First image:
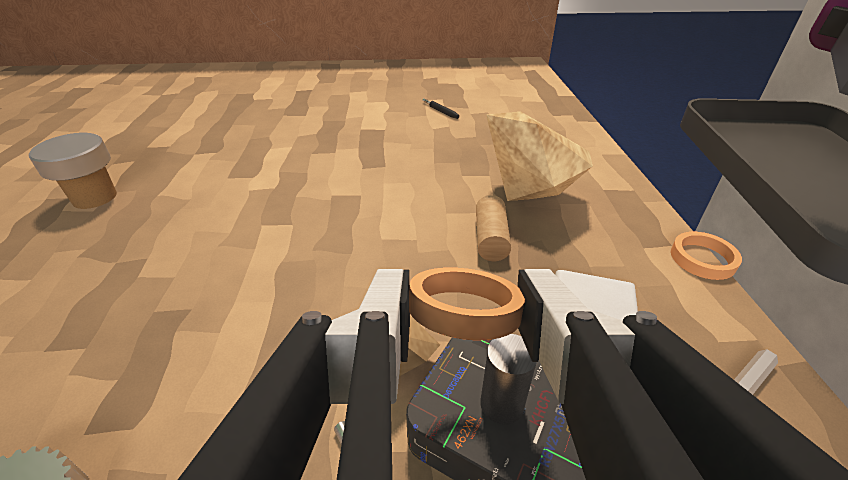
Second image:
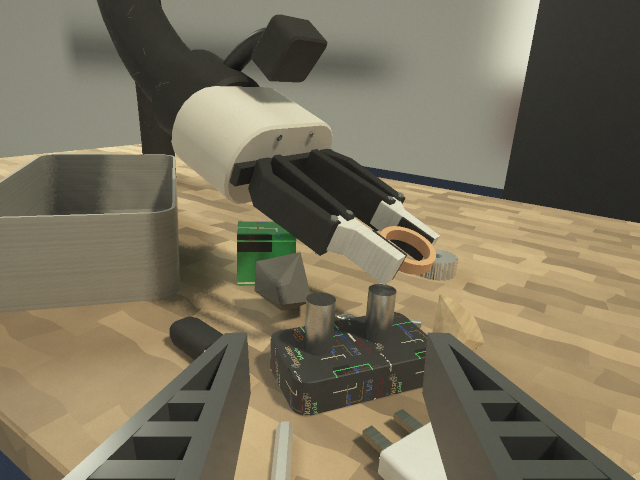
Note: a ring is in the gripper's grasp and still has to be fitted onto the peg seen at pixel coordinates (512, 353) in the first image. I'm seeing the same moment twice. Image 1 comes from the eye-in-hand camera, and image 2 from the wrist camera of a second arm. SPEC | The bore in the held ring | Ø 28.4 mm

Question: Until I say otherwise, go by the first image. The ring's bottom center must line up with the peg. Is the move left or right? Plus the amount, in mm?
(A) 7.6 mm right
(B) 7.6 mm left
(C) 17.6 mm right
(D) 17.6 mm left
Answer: C
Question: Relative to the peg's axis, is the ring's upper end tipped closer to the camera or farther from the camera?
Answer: farther
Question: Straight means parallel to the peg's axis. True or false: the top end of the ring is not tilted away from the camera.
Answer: False
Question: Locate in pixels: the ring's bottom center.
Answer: (463, 311)
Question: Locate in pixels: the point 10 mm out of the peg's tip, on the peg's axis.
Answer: (516, 334)
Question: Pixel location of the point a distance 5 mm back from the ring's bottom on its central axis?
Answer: (465, 297)
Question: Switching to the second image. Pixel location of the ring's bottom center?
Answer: (403, 254)
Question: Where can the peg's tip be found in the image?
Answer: (382, 289)
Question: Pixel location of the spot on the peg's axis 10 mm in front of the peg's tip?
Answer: (384, 274)
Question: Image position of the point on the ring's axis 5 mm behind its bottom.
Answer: (406, 248)
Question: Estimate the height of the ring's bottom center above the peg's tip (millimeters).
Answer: 18.5
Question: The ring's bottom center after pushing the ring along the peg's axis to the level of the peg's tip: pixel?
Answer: (399, 282)
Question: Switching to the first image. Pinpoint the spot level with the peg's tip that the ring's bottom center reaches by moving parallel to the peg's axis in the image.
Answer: (460, 347)
